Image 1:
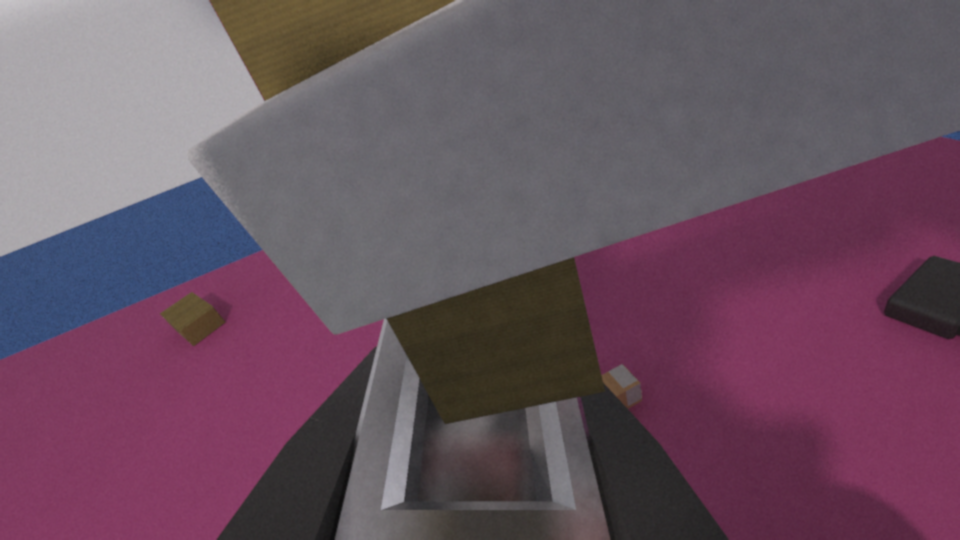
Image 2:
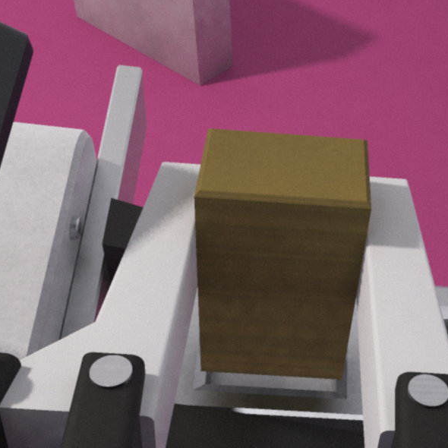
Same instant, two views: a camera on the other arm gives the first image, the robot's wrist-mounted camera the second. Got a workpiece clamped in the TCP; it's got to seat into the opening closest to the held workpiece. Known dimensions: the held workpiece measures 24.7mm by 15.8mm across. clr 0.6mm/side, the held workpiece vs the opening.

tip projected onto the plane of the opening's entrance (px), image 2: (272, 364)
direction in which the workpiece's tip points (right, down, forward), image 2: [-0.07, 0.73, 0.68]
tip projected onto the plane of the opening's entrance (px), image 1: (510, 398)
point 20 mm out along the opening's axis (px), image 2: (276, 304)
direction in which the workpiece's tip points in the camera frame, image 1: [0.30, 0.79, 0.53]
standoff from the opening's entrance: 12.6 mm

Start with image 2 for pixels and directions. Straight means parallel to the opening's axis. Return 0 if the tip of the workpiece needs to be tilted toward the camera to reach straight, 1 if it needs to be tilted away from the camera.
1

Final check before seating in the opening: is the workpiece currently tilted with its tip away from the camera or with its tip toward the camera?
It is tilted with its tip 18° toward the camera.
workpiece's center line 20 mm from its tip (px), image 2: (279, 266)
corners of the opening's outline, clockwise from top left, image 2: (213, 300), (338, 308), (336, 388), (204, 380)
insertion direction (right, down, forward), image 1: [0.00, 0.83, 0.56]
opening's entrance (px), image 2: (273, 343)
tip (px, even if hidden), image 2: (273, 342)
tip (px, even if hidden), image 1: (514, 327)
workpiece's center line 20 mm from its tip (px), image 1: (461, 177)

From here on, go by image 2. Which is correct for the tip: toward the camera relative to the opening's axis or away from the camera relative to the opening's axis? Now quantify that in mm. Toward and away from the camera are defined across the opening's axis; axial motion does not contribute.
4.4 mm toward
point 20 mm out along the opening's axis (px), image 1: (478, 277)
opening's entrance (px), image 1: (477, 399)

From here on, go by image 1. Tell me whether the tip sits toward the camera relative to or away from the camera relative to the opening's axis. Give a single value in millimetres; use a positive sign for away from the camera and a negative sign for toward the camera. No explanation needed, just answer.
0.3
